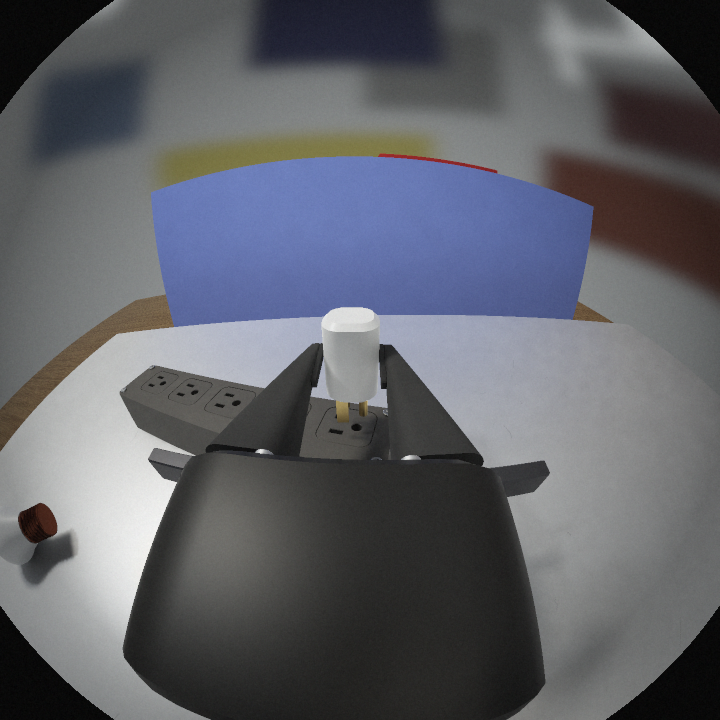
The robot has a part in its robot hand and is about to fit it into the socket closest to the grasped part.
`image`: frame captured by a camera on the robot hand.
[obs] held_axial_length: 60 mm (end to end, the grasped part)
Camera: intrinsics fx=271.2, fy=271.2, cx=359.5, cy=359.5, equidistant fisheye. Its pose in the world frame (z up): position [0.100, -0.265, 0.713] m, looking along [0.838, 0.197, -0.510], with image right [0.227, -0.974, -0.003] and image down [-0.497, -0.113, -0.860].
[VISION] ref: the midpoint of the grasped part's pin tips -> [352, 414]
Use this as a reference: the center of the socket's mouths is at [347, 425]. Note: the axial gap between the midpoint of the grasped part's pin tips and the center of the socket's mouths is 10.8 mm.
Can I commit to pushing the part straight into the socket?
Not yet. Roll the part 12° clockwise, as seen from its top. Move the part 0.35 cm to the left and 0.21 cm away from the viewer. Then push it straight in.

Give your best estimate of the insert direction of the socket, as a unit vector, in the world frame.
[0.00, 0.00, -1.00]

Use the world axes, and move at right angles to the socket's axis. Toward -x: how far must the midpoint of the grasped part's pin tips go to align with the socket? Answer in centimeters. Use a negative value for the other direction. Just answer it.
-0.10

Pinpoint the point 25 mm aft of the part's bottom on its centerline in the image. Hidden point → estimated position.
[352, 378]

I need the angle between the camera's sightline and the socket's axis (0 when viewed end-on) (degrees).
46

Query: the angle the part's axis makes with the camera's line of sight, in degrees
48

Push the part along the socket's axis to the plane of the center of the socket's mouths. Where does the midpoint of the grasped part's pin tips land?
[353, 427]
